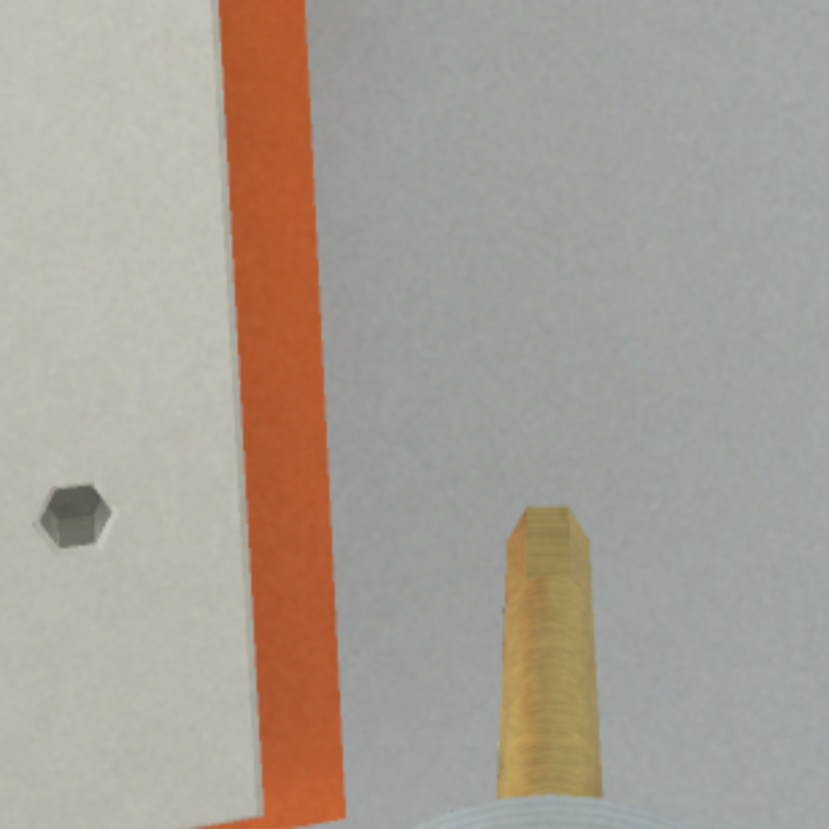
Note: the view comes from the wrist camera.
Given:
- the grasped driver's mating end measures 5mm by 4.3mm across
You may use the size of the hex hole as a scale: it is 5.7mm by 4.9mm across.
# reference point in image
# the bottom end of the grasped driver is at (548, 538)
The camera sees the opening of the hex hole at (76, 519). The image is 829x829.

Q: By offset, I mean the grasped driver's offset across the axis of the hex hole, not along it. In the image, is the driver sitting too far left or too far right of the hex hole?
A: Right
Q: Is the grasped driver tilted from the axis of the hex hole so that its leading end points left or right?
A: Right
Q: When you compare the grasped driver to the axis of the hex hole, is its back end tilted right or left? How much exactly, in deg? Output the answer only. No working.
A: 15° left
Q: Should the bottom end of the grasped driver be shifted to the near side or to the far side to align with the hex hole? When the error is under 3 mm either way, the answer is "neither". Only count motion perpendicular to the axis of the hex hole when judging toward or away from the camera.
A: Far side
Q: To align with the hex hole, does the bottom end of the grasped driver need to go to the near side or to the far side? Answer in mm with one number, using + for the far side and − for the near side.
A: 7
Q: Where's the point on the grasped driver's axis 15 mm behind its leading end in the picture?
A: (549, 664)
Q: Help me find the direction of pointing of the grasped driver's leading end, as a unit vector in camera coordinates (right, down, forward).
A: [0.00, -0.13, 0.99]
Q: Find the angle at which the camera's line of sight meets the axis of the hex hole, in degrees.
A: 24
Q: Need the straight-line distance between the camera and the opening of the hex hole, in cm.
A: 16.6 cm
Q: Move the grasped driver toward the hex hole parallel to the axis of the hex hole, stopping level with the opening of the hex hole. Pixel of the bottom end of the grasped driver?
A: (410, 314)
